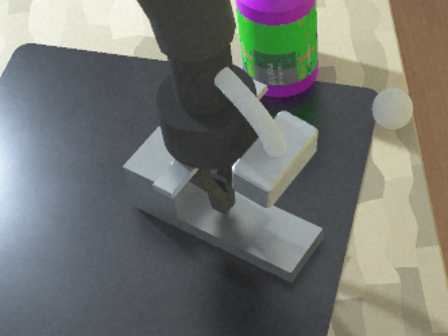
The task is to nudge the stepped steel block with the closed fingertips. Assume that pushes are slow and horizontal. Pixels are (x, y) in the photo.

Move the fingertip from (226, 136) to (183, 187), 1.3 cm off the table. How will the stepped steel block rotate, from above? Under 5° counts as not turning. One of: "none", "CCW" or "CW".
CCW
